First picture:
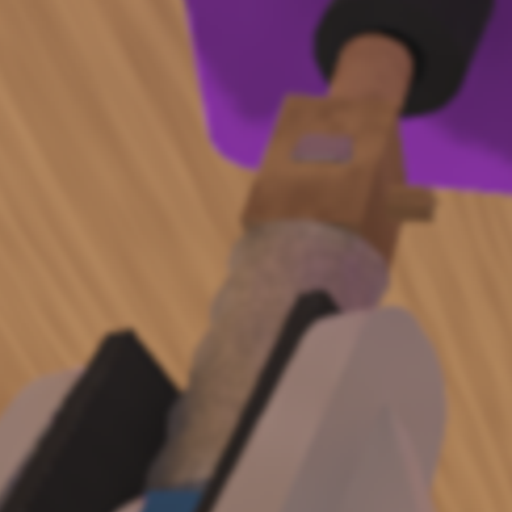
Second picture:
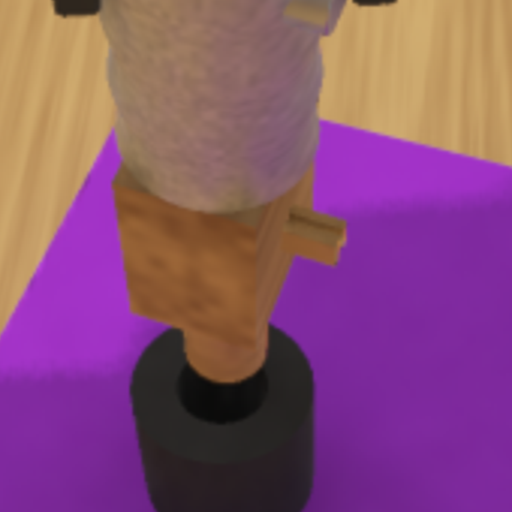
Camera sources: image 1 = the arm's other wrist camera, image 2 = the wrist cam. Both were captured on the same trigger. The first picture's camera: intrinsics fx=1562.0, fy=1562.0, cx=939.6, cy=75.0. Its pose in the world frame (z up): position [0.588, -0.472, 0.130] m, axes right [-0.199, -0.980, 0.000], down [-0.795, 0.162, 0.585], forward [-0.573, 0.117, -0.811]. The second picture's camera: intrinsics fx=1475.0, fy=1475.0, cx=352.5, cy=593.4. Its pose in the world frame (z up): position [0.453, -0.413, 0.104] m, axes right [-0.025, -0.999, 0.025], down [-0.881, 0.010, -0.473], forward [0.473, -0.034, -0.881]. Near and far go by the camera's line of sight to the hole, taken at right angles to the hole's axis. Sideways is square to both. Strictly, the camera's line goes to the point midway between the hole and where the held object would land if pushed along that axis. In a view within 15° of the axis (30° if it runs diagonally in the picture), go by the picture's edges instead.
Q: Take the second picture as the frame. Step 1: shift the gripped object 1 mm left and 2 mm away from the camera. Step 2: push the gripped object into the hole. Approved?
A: Not yet. That move goes the wrong way. Tilt the gripped object's back end 7° away from the camera, pivoting on its leading end. Shift the gripped object 1 mm left and 2 mm toward the camera. Then slide it straight in.
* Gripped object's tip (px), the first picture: [378, 59]
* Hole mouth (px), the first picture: [388, 59]
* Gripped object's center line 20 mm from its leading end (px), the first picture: [324, 227]
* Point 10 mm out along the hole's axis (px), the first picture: [355, 127]
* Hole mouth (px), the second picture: [222, 386]
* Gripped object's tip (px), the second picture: [226, 348]
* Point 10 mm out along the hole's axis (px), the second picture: [214, 298]
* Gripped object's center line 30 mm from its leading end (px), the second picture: [215, 60]
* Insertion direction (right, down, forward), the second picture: [-0.03, 0.47, 0.88]
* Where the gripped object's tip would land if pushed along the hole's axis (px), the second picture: [228, 368]
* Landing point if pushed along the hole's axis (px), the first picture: [385, 44]
